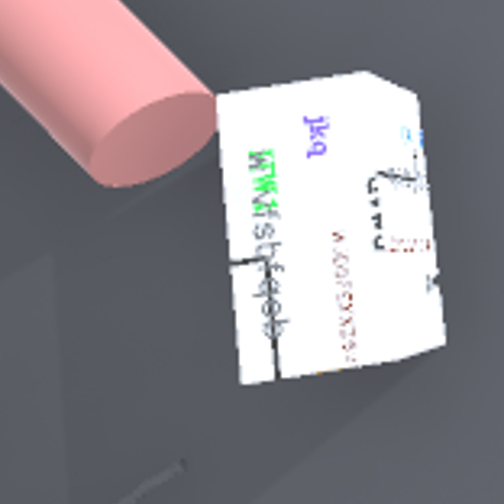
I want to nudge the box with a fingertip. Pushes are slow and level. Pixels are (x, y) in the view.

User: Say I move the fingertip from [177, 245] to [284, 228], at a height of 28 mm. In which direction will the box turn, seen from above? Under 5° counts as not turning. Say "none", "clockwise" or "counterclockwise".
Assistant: none
